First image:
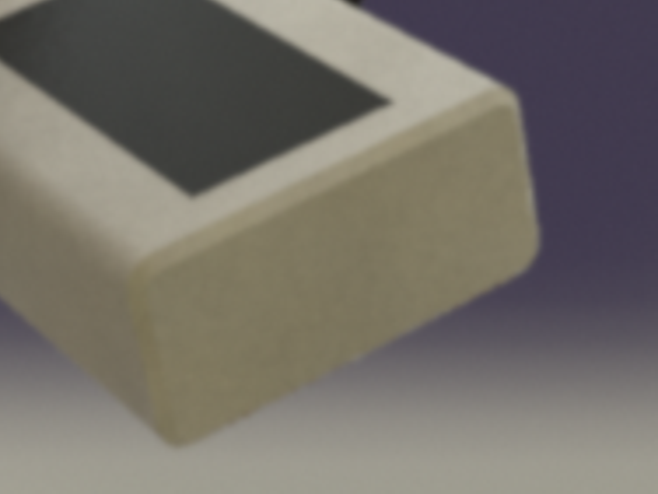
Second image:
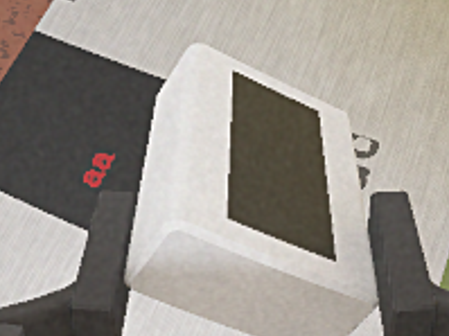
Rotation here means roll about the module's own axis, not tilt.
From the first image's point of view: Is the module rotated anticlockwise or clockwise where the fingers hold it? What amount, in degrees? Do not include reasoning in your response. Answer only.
anticlockwise, 30 degrees

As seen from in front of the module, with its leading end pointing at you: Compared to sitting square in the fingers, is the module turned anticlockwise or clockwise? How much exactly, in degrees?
anticlockwise, 30 degrees

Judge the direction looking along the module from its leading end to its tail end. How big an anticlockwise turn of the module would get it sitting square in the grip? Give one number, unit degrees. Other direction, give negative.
-30

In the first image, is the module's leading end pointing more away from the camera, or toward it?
toward

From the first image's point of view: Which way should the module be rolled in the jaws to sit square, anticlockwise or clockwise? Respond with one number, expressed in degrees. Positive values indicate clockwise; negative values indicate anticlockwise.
30
